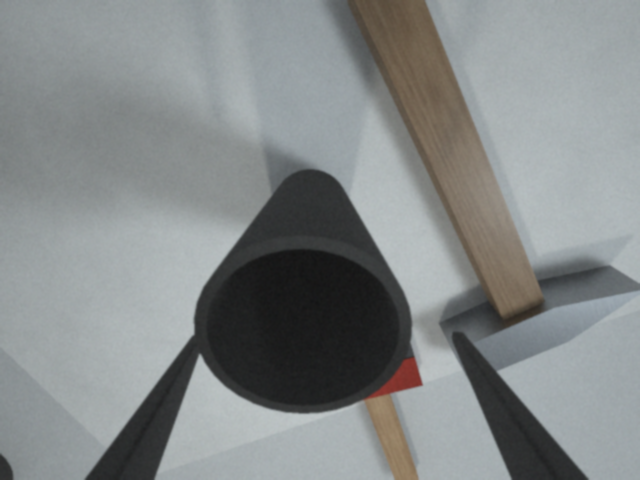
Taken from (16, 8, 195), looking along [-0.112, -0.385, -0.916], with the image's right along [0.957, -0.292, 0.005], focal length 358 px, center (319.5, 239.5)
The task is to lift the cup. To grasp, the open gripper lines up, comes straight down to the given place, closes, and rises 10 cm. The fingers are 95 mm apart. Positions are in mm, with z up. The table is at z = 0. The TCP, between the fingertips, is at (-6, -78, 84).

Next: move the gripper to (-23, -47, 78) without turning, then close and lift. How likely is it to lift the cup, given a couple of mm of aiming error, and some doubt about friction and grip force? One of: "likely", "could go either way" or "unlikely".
could go either way
